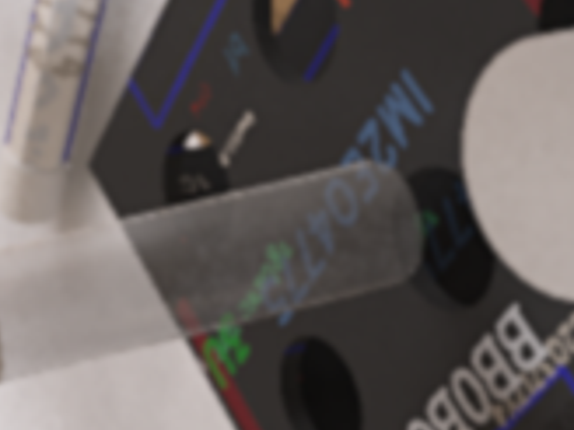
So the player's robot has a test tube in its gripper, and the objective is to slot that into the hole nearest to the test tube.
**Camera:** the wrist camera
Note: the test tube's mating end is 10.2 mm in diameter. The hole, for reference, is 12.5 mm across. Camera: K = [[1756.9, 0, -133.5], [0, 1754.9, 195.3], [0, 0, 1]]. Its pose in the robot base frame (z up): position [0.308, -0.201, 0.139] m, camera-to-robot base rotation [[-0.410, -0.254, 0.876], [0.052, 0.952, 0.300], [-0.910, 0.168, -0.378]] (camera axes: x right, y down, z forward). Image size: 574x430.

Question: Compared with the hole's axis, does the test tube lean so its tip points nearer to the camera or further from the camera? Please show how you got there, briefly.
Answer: Tip at (392, 219)
30 mm back along its center line: (47, 304)
If it were straight, that would be at (73, 288)
The difference has a component of 35.8 px further from the camera
At about 6.09 px/mm, that's 35.8 / 6.09 = 5.9 mm
Its tail end leans asin(5.9 / 30) = 11° that way, so its tip points nearer to the camera
=> Nearer
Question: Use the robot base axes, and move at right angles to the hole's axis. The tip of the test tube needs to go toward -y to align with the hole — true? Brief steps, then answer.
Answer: Move toward the bottom of the picture ≈ 2.5 mm, along [-0.41, 0.91, 0.00]
Move further from the camera ≈ 2.4 mm, along [0.91, 0.41, 0.00]
y: 2.5 × 0.91 + 2.4 × 0.41 = 3.3 mm
=> No
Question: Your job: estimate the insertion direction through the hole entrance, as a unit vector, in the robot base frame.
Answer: [0.00, 0.00, -1.00]
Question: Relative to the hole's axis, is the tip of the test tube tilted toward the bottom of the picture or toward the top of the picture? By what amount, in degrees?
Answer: 1° up
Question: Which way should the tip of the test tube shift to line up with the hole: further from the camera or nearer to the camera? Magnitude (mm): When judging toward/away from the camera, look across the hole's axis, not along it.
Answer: 2.4 mm further
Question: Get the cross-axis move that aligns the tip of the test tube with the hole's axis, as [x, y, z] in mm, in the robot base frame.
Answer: [1.1, 3.2, 0.0]
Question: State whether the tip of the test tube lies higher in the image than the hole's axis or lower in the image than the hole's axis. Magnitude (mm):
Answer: 2.5 mm higher
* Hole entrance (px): (442, 239)
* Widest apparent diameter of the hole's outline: 149 px
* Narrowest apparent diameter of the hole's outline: 99 px
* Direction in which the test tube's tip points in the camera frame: [0.96, -0.22, 0.19]
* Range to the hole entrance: 15.5 cm
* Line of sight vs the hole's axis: 50°
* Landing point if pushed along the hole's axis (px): (453, 206)
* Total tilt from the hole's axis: 11°
